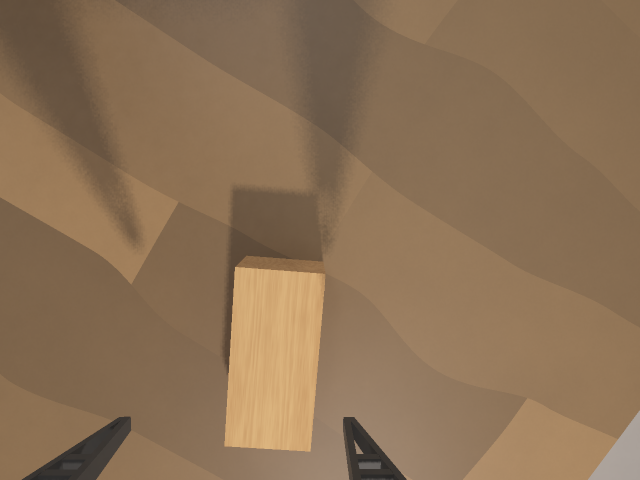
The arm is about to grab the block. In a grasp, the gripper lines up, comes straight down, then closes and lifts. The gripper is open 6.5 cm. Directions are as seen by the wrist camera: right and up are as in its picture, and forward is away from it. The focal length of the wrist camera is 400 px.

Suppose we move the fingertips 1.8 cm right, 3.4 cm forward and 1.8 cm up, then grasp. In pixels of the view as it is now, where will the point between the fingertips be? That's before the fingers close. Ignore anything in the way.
[301, 338]

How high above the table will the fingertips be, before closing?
1.1 cm

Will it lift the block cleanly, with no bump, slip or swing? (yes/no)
yes

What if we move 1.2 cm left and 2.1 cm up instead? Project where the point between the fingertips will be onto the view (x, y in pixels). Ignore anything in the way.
[200, 355]

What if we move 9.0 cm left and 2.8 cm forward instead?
[14, 389]
